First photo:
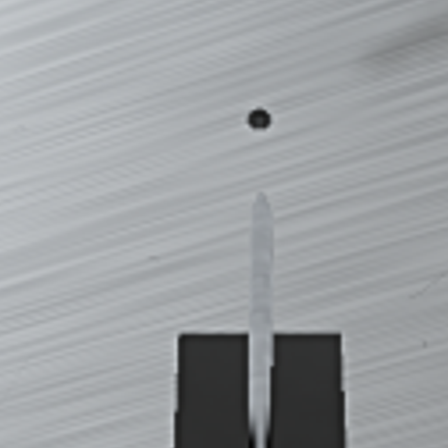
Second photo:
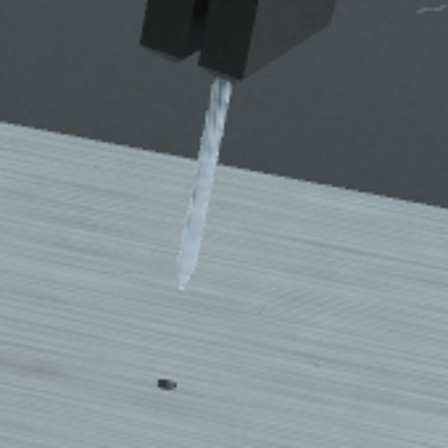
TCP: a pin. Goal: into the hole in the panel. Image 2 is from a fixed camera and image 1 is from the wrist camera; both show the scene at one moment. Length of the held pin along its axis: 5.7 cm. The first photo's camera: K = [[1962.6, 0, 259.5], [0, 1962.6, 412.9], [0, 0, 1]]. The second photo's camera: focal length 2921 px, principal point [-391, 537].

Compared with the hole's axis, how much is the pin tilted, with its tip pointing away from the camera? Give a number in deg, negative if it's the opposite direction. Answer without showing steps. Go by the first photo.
0
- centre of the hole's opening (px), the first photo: [259, 119]
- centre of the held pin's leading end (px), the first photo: [261, 192]
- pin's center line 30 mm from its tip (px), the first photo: [260, 432]
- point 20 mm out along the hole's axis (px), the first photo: [259, 257]
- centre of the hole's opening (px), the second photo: [166, 384]
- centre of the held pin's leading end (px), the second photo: [181, 289]
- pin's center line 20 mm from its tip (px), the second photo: [215, 118]
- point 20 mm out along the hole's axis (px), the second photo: [199, 220]
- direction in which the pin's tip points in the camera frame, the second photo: [-0.06, 0.82, 0.56]
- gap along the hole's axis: 11.8 mm
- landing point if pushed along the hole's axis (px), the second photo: [162, 385]
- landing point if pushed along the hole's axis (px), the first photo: [261, 114]
